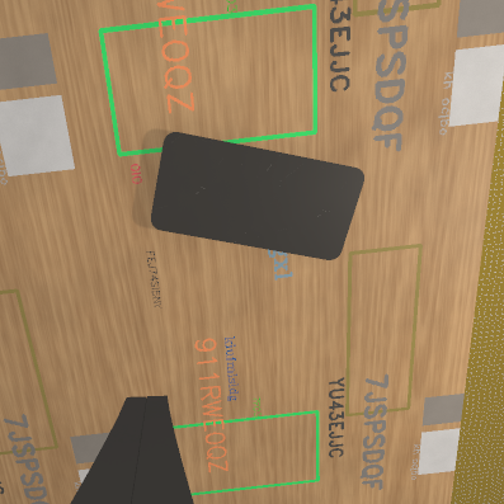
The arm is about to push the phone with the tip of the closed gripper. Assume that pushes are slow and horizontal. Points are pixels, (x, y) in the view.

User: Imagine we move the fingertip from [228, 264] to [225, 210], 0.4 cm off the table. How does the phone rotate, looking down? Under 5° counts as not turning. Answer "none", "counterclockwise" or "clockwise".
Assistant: clockwise

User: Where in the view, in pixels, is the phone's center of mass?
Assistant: [255, 198]

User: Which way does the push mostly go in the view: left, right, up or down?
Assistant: up
